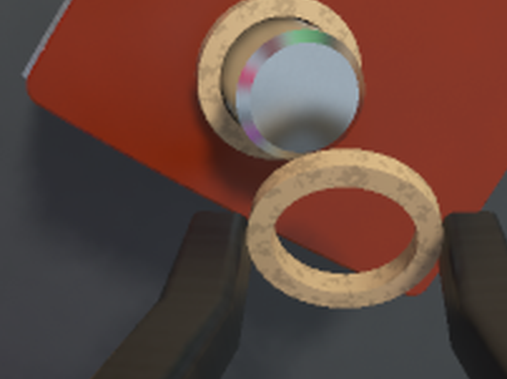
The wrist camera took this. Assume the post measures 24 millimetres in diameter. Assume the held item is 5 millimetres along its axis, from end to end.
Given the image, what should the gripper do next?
Tilt the held item's back end 19° to the right and 16° toward the top of the picture, pivoting on its leading end. Shift the held item 4.4 mm to the left and 21.4 mm toward the top of the picture. Then push it straight on.
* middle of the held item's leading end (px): [344, 225]
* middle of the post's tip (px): [305, 98]
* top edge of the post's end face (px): [304, 42]
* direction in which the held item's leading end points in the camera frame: [0.00, -0.48, 0.88]
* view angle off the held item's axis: 42°
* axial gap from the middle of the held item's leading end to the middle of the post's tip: 8.1 mm
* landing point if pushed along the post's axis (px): [330, 207]
